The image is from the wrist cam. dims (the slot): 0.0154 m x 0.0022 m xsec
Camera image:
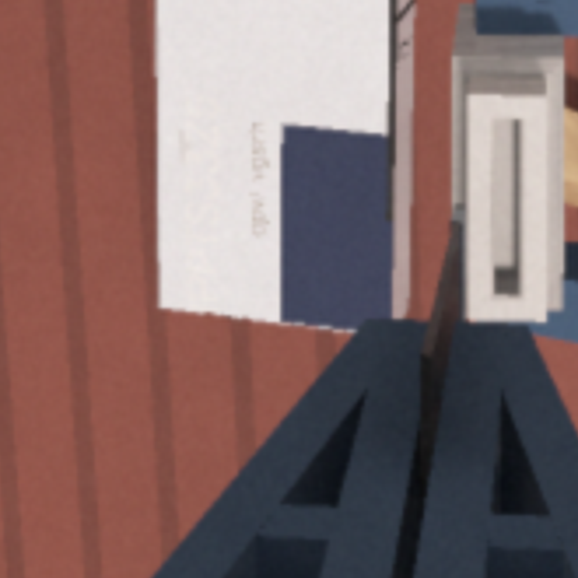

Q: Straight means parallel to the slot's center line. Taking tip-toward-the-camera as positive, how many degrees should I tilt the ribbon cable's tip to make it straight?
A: 13 degrees
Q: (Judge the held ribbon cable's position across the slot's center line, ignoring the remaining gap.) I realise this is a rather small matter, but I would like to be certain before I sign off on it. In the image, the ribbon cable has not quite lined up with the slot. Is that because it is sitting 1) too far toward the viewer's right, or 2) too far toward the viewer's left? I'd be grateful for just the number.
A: 2
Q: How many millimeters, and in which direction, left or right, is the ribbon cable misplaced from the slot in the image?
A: 3.1 mm, left
